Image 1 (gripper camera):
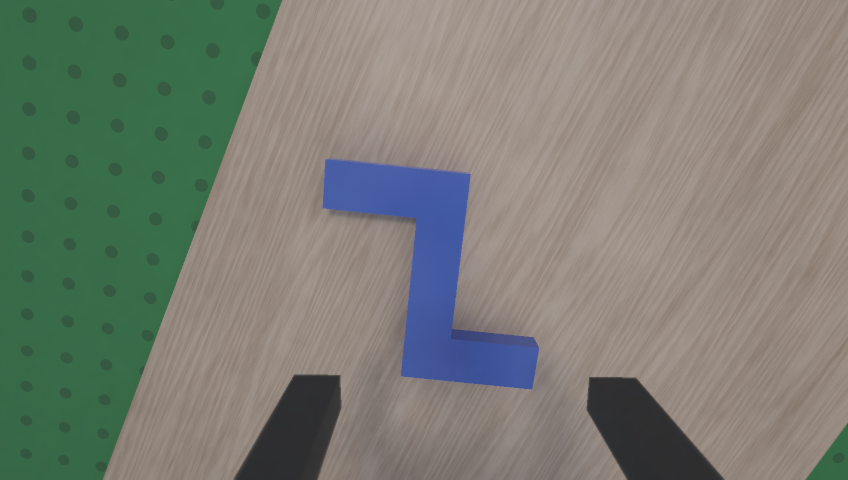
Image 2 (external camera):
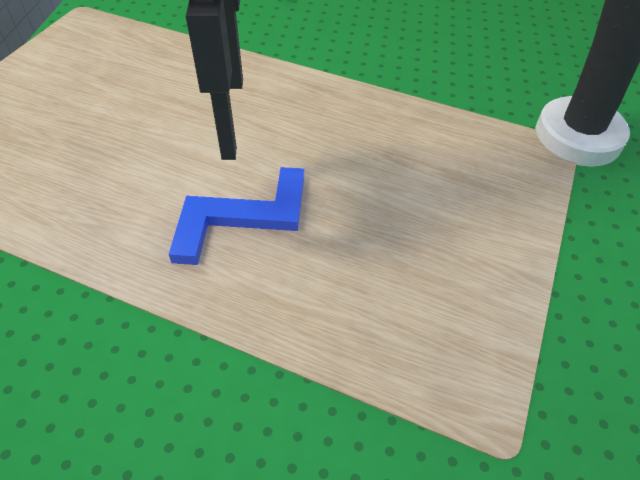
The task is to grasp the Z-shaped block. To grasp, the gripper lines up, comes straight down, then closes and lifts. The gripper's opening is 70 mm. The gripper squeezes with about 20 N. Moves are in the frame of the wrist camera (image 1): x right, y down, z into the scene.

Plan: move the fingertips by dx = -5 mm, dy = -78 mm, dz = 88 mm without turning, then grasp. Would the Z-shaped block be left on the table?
Yes
